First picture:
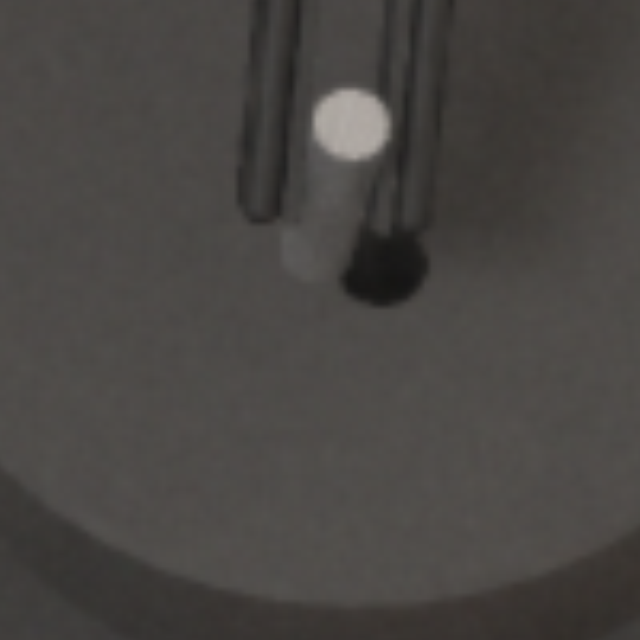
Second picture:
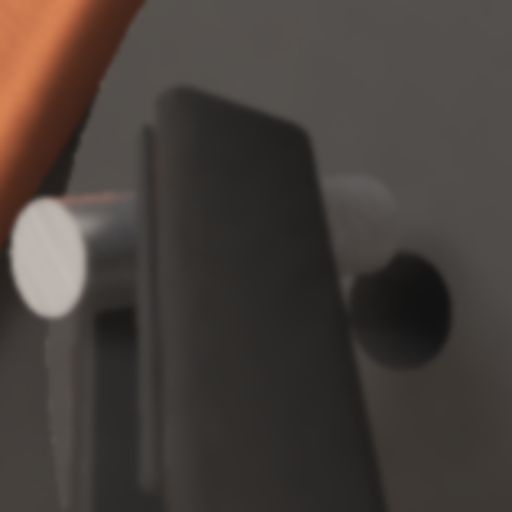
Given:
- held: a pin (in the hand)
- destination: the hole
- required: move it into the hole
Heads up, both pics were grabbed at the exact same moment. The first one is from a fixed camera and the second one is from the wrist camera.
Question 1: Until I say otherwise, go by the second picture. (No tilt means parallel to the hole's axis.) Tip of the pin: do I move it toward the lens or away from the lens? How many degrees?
Away from the lens, 9°

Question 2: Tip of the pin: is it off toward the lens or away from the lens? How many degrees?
Toward the lens, 9°

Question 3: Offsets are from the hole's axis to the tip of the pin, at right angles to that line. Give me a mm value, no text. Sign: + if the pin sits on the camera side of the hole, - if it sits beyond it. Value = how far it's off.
2.4

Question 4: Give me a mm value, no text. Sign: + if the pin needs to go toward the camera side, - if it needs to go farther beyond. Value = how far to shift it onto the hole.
-2.4

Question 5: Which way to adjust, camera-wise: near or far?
Far.

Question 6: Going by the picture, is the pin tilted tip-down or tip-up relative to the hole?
tip-up

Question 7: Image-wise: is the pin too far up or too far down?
Too far up
